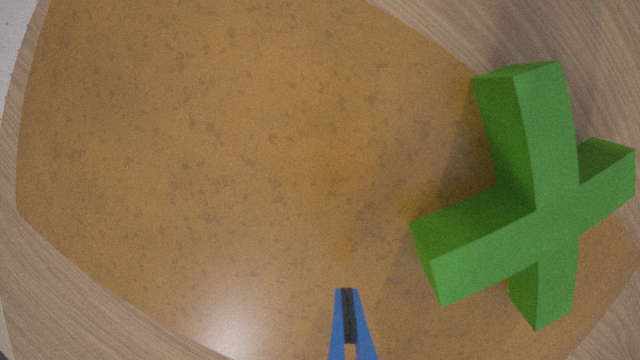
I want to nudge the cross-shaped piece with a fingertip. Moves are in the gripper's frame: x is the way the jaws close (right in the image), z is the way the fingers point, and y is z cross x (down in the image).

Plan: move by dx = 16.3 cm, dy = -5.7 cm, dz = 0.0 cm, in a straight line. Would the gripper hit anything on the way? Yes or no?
Yes

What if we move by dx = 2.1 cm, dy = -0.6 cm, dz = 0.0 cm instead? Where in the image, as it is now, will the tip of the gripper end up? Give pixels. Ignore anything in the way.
(394, 281)

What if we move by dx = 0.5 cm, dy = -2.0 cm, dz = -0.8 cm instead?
(361, 264)
